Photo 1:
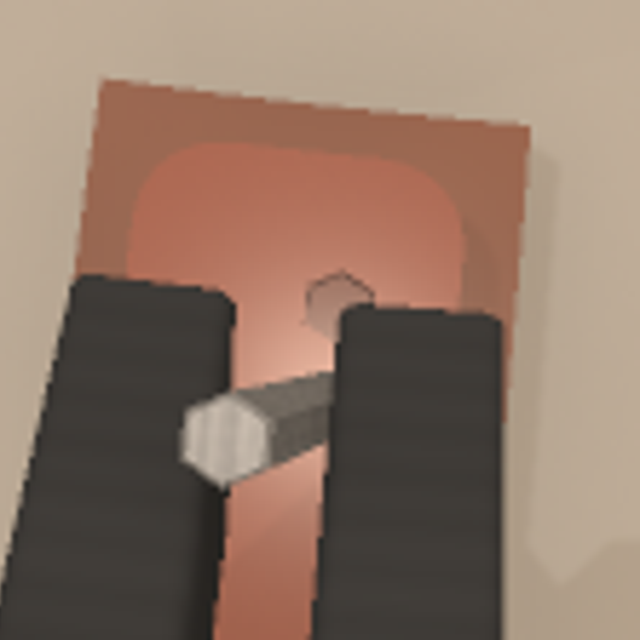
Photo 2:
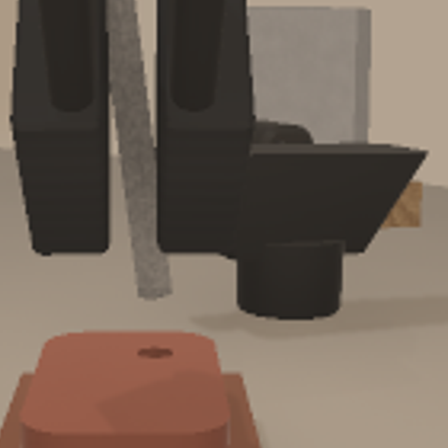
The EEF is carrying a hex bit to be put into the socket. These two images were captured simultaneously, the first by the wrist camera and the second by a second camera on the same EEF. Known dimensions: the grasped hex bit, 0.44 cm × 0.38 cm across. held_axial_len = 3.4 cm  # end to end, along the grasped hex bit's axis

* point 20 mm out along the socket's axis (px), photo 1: x=340, y=290
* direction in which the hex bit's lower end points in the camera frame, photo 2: [0.13, 0.90, 0.41]
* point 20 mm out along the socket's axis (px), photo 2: x=154, y=188
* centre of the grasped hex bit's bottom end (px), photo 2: x=155, y=294
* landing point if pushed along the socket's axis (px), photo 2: x=155, y=368
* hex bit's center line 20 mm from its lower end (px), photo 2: x=132, y=119
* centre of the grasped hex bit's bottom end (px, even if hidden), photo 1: x=329, y=405

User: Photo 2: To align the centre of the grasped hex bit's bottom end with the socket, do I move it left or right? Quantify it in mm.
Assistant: 0.1 mm left
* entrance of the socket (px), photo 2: x=154, y=352

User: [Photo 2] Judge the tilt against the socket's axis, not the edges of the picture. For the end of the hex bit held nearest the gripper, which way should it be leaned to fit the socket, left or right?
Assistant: right

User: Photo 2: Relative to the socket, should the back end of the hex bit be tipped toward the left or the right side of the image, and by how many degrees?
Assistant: Toward the right side, 7 degrees

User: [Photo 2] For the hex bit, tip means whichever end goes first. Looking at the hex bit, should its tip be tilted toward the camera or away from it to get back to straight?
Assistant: toward

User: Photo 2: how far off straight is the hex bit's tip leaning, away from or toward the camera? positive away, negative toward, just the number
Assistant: +3°
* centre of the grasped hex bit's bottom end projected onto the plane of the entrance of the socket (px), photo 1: x=330, y=404
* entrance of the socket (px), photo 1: x=339, y=306
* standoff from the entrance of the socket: 8.8 mm
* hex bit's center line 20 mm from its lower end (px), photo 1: x=277, y=423

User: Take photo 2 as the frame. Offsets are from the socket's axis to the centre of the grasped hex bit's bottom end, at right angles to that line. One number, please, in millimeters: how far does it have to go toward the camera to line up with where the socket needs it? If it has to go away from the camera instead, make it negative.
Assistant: -6.5 mm

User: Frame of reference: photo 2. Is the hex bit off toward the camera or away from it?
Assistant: toward
